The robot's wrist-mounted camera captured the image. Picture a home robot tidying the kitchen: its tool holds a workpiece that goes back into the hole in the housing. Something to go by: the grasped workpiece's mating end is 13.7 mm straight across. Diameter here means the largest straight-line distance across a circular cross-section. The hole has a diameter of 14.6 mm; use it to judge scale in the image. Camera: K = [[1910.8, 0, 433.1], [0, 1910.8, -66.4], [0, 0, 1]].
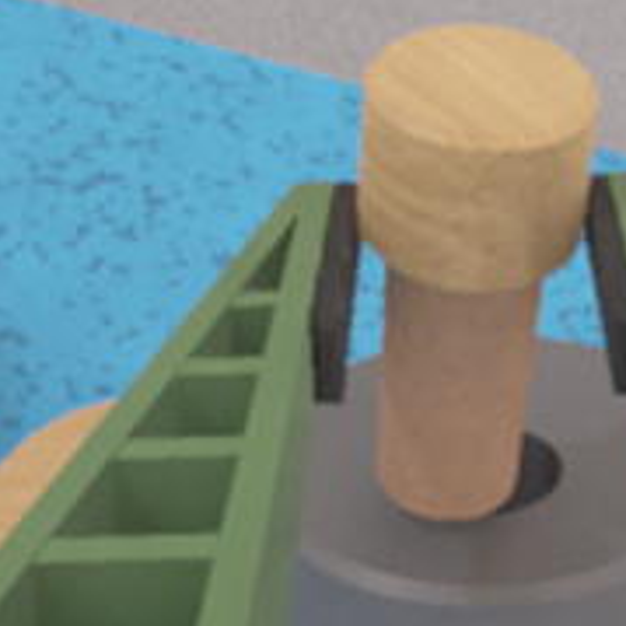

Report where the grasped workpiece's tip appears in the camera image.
(446, 470)
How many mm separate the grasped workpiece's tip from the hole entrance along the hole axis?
3 mm
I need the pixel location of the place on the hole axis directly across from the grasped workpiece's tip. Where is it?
(483, 445)
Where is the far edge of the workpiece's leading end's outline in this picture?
(446, 424)
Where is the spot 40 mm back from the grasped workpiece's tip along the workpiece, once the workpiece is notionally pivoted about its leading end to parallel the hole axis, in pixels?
(428, 59)
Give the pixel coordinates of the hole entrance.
(484, 468)
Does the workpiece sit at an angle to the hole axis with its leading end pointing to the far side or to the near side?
Far side
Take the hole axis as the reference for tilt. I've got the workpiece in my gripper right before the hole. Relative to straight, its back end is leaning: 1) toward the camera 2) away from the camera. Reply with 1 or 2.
1
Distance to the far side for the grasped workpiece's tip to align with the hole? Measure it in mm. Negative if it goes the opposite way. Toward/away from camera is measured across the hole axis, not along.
+4
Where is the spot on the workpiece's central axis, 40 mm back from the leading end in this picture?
(481, 91)
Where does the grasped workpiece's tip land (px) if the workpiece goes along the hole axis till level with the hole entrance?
(447, 494)
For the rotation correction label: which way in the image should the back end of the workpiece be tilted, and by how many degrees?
Left, 6°
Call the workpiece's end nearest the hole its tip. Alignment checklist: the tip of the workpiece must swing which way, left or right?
right
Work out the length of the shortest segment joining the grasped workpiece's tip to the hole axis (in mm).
5 mm
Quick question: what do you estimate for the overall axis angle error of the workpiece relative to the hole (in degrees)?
10°
